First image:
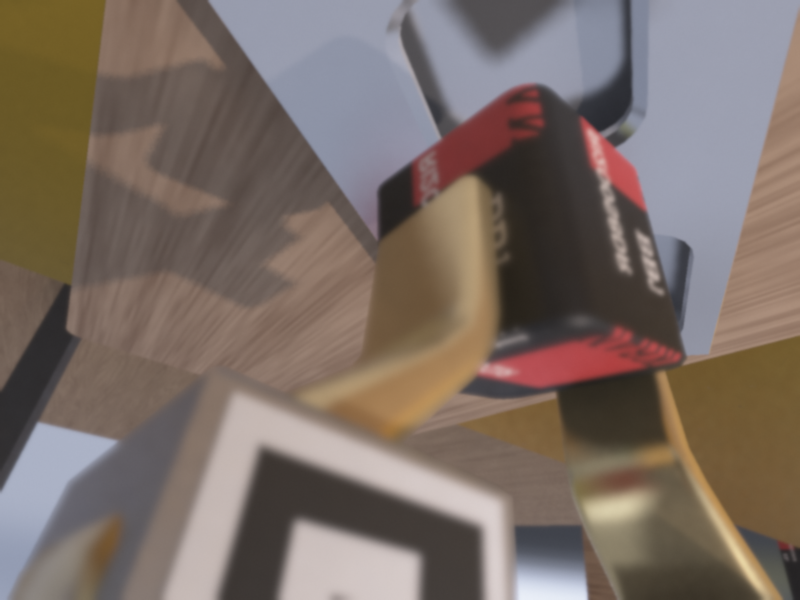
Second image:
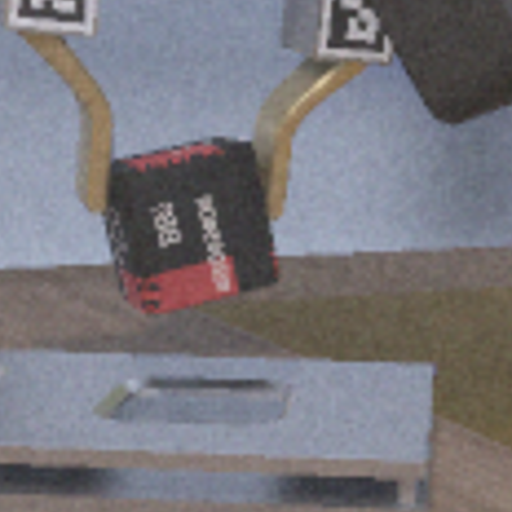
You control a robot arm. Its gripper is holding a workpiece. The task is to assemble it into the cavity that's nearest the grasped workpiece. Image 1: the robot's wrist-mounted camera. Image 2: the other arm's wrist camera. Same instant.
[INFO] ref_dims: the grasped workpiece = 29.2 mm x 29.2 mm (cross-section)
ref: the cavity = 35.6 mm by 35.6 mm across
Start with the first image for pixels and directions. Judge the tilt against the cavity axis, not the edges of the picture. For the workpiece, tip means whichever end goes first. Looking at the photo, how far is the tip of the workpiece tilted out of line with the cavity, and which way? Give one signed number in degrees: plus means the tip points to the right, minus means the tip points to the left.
-6°
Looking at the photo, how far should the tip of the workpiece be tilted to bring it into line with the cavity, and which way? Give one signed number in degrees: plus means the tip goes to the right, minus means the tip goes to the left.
6°
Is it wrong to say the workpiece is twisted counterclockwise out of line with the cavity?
No
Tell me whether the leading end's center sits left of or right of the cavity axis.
left
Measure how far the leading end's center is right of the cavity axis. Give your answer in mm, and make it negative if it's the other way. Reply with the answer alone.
-2.5
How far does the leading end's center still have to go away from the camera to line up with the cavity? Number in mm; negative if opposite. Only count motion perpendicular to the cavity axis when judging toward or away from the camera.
-0.6
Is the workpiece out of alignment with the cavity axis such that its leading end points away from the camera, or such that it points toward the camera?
toward
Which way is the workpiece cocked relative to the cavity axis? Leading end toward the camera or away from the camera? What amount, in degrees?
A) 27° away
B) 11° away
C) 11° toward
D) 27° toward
C
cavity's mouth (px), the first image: (519, 84)
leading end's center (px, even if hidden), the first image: (503, 182)
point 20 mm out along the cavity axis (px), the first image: (521, 165)
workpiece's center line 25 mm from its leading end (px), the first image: (525, 343)
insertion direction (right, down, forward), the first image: [0.12, -0.85, 0.51]
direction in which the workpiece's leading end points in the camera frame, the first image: [-0.03, -0.93, 0.38]
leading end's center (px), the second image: (200, 290)
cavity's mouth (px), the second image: (199, 399)
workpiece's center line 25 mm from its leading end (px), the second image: (173, 172)
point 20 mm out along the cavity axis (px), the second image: (198, 305)
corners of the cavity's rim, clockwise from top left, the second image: (93, 417), (134, 378), (293, 383), (272, 423)
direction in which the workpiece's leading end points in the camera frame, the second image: [0.19, 0.95, 0.26]
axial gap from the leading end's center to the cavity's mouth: 22.8 mm
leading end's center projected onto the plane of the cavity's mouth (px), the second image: (200, 396)
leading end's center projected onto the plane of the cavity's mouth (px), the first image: (504, 88)
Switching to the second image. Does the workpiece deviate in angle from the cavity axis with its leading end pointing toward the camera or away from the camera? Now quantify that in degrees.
away, 2°
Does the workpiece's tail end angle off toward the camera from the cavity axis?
yes
